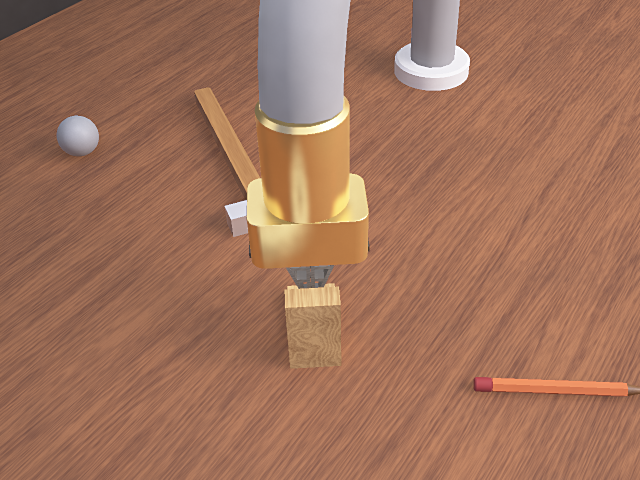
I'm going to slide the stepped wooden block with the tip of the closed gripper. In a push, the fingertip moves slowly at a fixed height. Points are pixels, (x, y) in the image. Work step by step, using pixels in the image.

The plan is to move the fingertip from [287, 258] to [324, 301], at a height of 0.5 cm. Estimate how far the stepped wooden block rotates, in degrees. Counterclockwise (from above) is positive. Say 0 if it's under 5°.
Center of mass: [313, 324]
Looking along the push, its line passes 2.9 cm left of the center of mass.
Pushing on the left turns it clockwise.
Answer: -9
